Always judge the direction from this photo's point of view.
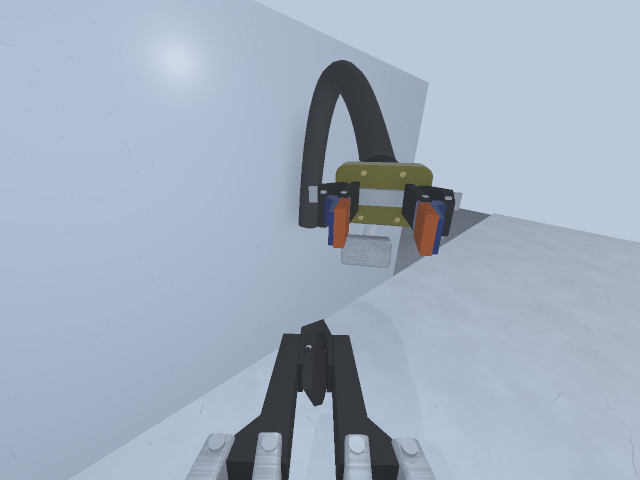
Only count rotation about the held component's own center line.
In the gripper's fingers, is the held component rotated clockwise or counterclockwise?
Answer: counterclockwise

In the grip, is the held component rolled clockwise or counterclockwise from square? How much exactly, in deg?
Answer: counterclockwise, 26 deg

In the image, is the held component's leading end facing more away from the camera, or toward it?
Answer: away
